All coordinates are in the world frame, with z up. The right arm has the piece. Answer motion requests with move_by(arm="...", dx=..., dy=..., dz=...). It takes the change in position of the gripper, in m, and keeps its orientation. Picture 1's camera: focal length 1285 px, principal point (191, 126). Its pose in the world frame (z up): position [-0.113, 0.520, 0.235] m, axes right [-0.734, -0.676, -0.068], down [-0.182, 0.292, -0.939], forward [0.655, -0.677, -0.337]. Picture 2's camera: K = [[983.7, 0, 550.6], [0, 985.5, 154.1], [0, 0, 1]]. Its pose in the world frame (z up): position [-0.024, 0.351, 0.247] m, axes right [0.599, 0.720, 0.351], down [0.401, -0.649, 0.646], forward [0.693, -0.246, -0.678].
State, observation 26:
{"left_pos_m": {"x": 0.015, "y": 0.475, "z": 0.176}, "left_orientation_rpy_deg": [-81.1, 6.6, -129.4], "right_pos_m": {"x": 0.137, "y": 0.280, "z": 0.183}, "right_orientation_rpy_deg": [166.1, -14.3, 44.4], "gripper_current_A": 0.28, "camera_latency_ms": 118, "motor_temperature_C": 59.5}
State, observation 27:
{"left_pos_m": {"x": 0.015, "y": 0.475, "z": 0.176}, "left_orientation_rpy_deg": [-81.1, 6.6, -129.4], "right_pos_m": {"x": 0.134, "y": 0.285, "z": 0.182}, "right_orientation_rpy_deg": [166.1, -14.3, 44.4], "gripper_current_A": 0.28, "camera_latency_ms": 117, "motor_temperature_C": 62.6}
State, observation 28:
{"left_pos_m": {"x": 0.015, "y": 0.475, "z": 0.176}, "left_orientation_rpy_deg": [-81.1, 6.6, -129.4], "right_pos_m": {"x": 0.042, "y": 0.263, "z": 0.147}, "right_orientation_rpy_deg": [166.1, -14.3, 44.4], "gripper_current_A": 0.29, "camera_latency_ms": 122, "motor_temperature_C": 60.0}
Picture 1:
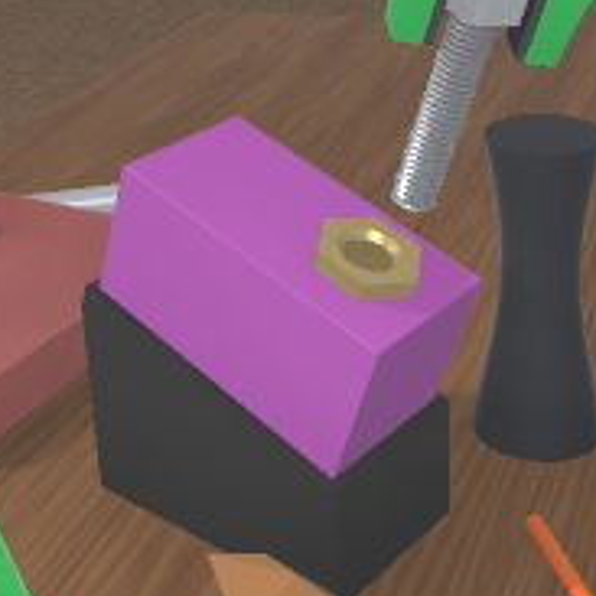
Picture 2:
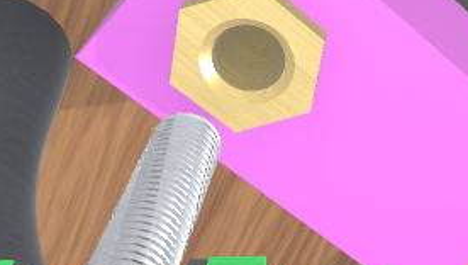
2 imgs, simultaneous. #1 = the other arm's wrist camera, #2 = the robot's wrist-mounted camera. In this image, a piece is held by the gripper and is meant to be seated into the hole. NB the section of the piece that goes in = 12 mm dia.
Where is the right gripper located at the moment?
{"x": 0.042, "y": 0.263, "z": 0.147}
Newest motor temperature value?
60.0 C
